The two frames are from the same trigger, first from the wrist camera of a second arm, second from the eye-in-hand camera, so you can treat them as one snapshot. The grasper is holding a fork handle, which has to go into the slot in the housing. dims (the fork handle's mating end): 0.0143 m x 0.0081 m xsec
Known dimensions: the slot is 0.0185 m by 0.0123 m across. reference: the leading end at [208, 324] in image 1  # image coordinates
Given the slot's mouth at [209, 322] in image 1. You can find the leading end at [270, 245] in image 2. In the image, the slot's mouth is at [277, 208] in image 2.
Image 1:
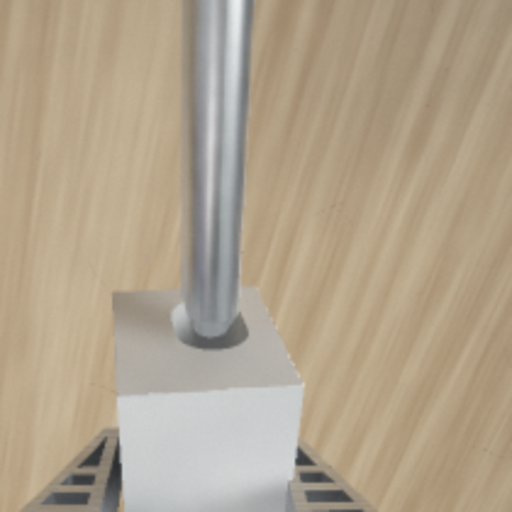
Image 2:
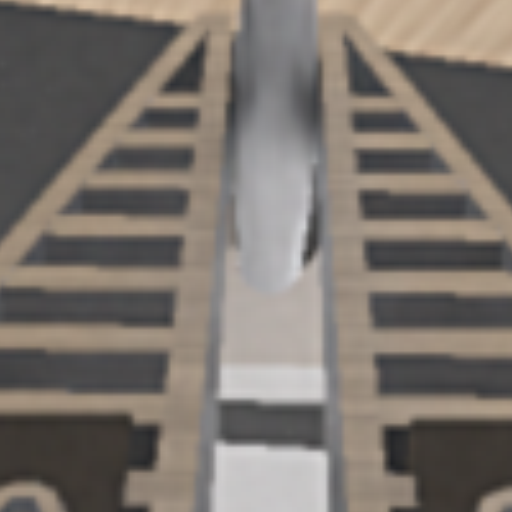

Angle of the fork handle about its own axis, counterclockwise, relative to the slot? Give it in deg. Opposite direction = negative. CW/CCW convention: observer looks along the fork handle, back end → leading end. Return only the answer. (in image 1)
0
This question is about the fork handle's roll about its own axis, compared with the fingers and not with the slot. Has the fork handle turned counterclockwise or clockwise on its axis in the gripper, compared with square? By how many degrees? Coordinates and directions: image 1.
0°
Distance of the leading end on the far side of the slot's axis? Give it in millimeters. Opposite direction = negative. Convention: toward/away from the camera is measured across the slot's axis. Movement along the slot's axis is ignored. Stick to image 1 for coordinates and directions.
-5.7
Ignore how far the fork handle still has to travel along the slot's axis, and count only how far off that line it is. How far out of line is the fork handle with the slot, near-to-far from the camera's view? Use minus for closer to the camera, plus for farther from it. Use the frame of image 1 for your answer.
-5.7 mm
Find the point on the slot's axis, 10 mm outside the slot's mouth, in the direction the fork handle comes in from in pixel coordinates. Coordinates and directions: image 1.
[210, 268]
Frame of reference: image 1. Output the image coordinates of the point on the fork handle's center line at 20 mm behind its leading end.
[212, 200]
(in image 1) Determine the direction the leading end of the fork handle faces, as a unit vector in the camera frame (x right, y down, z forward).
[-0.02, 0.84, 0.54]
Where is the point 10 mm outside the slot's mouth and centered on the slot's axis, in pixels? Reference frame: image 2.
[278, 189]
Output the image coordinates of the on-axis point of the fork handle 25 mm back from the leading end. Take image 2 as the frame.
[271, 198]
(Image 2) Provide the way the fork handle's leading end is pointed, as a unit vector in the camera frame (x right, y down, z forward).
[-0.01, 0.42, 0.91]
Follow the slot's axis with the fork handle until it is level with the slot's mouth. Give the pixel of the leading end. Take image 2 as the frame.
[270, 249]
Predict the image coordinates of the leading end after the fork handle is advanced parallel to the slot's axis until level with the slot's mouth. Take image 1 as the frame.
[208, 339]
